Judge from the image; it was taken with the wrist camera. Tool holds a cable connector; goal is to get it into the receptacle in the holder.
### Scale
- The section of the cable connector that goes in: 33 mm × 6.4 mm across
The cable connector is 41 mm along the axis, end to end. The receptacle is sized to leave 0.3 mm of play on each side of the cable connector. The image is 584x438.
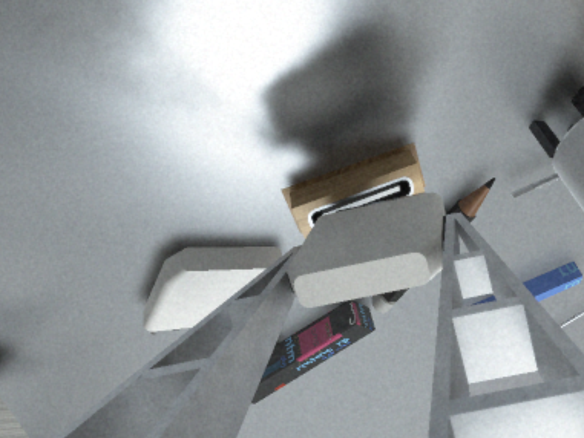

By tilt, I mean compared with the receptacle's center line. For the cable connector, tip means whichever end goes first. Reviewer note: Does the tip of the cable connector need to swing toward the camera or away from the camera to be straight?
The tip needs to swing 18.1° toward the camera.
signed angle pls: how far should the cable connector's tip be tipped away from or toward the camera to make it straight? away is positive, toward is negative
-18.1°
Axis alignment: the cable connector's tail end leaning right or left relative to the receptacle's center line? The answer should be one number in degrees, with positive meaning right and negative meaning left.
-16.2
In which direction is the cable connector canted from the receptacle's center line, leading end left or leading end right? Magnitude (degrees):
16.2° right
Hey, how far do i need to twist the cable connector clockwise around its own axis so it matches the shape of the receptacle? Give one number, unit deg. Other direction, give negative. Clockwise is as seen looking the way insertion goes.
-0.5
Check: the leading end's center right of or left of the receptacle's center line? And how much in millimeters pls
5.8 mm right
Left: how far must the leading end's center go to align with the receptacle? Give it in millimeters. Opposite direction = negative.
5.8
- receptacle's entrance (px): (362, 203)
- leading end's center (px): (383, 209)
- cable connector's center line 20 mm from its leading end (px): (374, 239)
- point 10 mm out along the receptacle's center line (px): (368, 221)
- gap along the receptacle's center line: 6.7 mm
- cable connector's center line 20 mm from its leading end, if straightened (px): (399, 250)
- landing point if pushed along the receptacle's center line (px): (379, 198)
